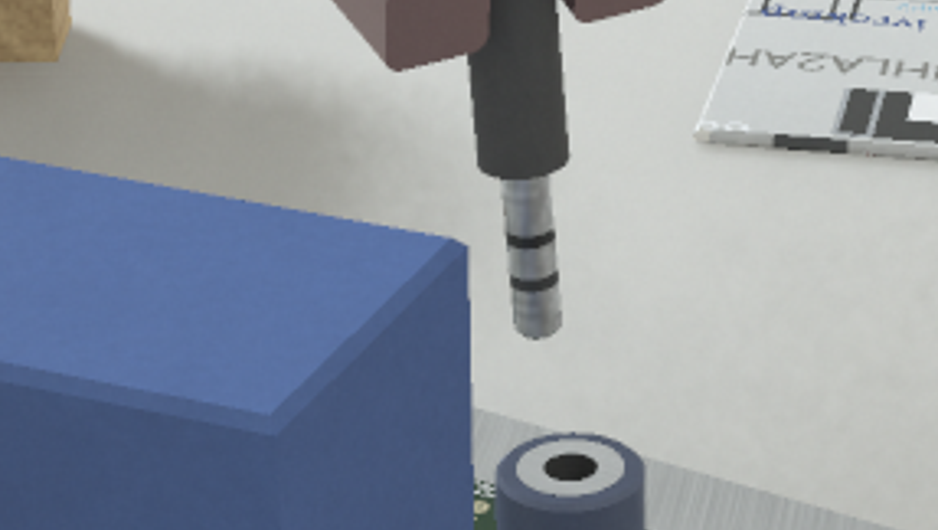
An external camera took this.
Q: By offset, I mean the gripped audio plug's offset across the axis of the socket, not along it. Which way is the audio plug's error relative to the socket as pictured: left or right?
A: Left
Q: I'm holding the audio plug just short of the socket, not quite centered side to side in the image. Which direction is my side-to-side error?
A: Leftward.
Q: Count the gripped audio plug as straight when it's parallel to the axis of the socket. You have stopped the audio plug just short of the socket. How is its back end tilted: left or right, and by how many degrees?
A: Left, 4°
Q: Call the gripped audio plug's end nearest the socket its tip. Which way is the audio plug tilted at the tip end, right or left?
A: Right
